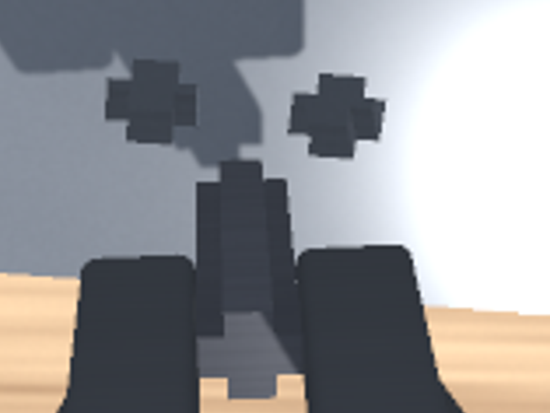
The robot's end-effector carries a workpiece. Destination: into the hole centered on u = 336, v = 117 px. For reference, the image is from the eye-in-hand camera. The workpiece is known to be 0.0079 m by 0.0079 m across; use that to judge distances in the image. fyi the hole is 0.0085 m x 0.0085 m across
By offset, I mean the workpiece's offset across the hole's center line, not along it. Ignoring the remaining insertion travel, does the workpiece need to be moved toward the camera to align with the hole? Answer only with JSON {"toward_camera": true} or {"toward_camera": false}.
{"toward_camera": true}
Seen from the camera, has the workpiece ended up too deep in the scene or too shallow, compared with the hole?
Too deep
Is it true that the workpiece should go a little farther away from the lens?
No
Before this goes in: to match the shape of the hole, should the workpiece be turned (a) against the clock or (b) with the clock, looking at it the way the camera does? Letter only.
b
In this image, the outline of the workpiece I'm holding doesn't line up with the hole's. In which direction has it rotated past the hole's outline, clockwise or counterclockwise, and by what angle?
Counterclockwise, 9°.
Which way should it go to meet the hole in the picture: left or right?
Right
